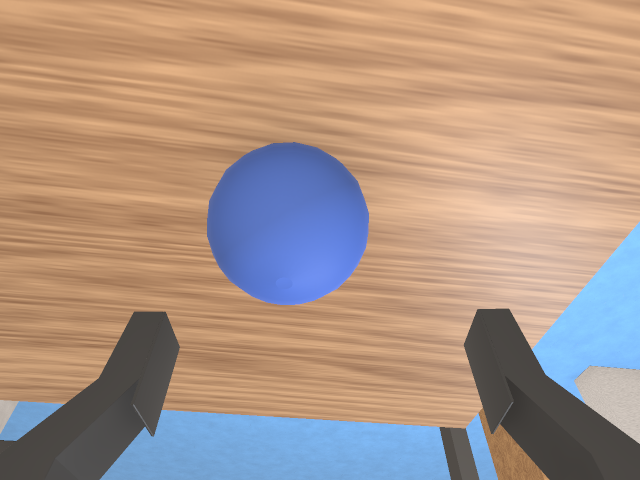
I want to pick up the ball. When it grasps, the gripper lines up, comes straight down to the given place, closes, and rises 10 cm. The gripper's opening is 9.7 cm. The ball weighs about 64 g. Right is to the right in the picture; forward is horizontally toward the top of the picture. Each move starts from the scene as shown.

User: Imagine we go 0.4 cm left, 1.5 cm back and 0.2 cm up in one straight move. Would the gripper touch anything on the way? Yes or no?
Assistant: No

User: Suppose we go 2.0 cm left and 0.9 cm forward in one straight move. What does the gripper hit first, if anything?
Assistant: Nothing

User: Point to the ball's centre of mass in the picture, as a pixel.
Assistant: (289, 224)

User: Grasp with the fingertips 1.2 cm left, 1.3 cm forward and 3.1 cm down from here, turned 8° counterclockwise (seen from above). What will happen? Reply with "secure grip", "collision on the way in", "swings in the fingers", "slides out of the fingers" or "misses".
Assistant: secure grip

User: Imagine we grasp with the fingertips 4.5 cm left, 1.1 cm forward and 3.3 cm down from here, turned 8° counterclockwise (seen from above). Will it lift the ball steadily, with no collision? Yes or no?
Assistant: No

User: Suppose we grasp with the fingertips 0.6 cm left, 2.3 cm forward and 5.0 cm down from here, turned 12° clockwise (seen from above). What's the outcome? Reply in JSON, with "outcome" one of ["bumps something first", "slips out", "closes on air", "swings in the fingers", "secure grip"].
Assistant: {"outcome": "secure grip"}

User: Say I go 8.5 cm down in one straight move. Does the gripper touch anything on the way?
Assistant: Yes

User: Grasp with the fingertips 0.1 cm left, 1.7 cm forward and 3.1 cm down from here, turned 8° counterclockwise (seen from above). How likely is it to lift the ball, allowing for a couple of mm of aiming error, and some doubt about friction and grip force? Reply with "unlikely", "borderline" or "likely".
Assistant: likely

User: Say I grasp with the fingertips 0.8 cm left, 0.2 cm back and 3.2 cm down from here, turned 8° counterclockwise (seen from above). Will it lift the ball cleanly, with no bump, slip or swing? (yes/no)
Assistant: yes

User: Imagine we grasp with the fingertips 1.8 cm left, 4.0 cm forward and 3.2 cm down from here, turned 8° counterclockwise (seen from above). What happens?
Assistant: It slips out as the fingers close.
